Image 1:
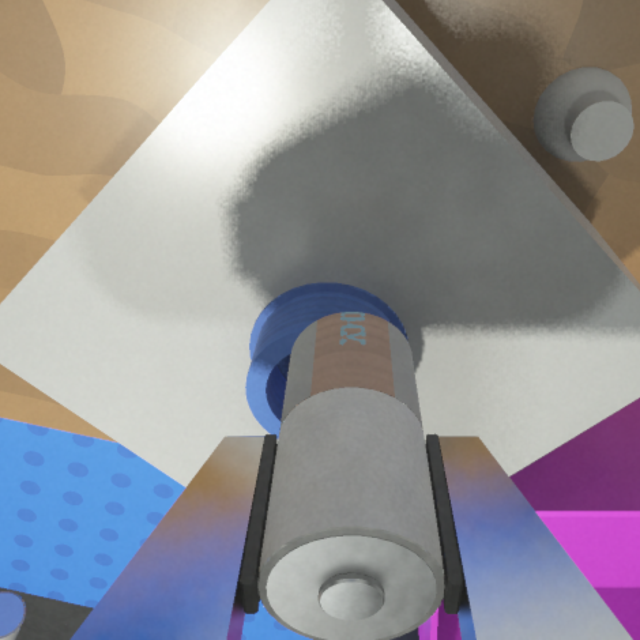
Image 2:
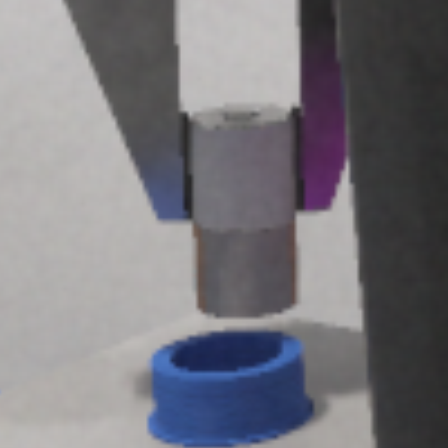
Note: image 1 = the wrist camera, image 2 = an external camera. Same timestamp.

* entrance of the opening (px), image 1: [324, 394]
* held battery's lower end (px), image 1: [351, 361]
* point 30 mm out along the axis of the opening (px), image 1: [314, 500]
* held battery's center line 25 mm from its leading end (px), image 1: [351, 452]
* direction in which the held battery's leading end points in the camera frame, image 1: [0.00, -0.45, 0.89]
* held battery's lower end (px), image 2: [247, 303]
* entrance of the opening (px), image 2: [226, 353]
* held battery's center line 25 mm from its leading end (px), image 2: [244, 210]
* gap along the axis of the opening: 7.5 mm
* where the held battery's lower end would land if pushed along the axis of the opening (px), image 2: [249, 331]
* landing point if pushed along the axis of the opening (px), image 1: [352, 340]
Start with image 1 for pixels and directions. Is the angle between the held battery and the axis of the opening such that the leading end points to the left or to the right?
left
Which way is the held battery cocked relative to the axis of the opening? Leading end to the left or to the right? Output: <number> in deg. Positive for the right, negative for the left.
-1.6
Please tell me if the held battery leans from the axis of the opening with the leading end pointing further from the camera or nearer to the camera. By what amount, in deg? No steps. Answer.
0.4 deg nearer
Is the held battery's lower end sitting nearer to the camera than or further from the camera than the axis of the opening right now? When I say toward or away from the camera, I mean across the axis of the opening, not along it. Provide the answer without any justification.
nearer
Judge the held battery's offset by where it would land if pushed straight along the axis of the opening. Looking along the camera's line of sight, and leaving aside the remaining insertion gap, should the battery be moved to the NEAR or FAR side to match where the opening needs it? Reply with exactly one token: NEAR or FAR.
FAR
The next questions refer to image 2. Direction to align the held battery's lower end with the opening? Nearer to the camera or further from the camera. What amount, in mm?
15.9 mm nearer
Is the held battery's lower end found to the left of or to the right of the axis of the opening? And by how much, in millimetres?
6.0 mm right
